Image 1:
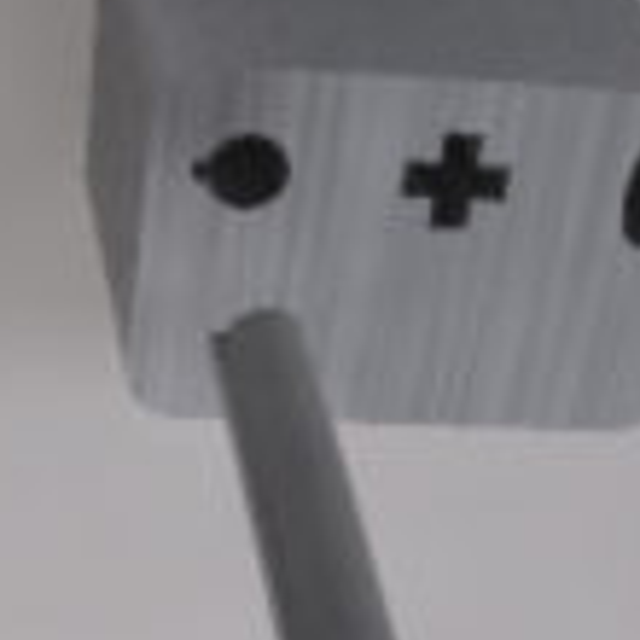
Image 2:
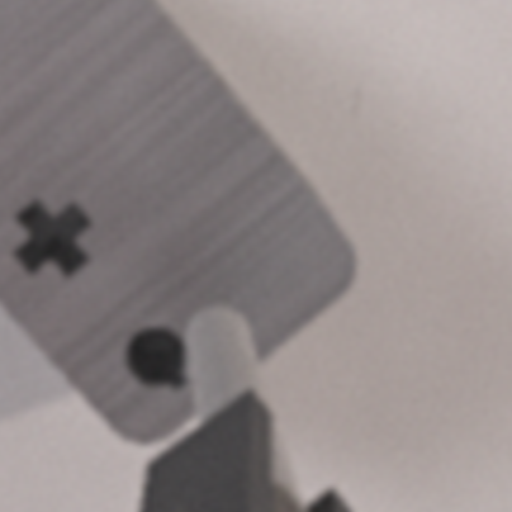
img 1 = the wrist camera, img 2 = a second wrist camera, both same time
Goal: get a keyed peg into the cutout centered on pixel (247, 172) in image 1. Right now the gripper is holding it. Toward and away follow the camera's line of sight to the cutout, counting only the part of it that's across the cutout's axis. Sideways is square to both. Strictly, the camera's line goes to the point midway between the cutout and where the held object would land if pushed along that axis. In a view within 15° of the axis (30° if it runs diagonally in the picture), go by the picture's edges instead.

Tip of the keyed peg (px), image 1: (263, 341)
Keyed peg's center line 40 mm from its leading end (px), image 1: (329, 579)
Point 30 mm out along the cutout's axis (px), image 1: (296, 315)
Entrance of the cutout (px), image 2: (156, 356)
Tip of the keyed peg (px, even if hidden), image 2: (216, 336)
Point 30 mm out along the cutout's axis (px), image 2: (159, 409)
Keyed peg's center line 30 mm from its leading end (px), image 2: (229, 390)
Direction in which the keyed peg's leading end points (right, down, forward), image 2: [-0.08, -0.19, 0.98]
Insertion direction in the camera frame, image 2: [-0.07, -0.19, 0.98]
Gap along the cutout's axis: 17.6 mm
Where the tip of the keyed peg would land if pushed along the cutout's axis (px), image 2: (211, 309)
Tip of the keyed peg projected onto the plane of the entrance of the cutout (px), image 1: (238, 257)
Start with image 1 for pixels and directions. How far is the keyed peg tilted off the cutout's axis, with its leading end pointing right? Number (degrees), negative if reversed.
+0.2
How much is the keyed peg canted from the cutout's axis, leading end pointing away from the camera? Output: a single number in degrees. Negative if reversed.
-0.5
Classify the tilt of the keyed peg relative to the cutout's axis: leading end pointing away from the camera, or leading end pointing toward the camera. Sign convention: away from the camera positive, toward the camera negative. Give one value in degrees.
-0.5
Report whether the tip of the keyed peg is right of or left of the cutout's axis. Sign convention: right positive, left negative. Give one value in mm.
-4.3
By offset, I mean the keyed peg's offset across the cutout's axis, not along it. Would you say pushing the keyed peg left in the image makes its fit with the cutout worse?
Yes
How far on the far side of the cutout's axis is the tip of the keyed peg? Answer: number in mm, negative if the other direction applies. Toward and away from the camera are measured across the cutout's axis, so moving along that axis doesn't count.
+11.0
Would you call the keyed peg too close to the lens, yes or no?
No
